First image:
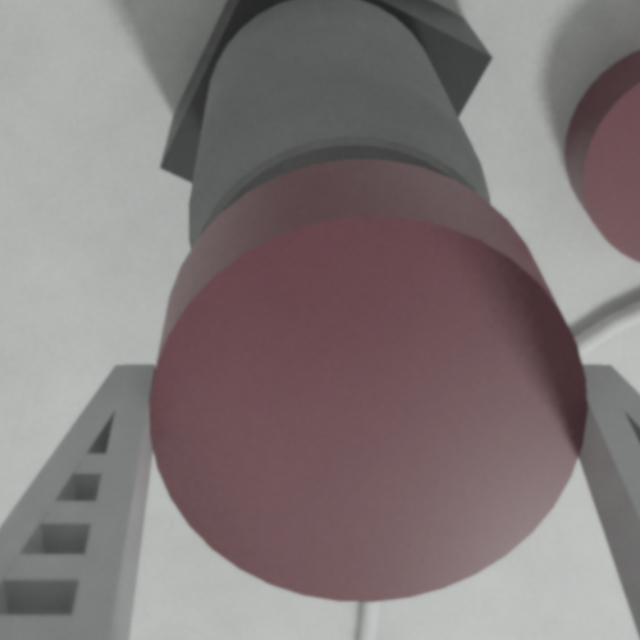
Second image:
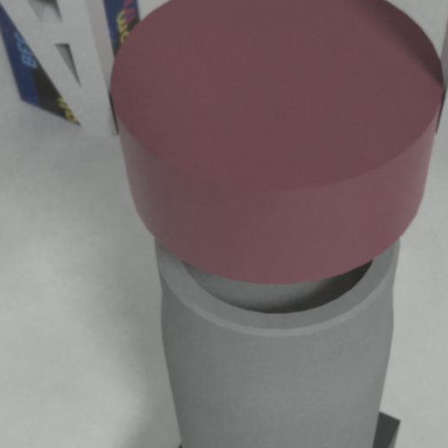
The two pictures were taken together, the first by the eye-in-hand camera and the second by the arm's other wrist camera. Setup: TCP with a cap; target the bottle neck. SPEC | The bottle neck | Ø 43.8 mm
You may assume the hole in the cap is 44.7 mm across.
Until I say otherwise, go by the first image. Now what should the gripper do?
It's lined up and straight, so slide it straight on.
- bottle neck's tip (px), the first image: [349, 295]
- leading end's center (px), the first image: [356, 345]
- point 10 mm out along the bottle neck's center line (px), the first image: [353, 325]
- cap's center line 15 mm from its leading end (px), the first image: [364, 401]
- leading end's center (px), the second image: [277, 168]
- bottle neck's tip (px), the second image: [277, 230]
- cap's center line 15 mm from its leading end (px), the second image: [277, 97]
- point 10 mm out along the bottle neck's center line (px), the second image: [277, 192]
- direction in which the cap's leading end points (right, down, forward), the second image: [0.00, 0.63, 0.78]
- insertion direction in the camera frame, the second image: [0.00, 0.63, 0.78]
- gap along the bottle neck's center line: 16 mm
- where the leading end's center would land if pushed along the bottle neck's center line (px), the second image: [277, 230]
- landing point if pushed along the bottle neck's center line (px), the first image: [349, 295]
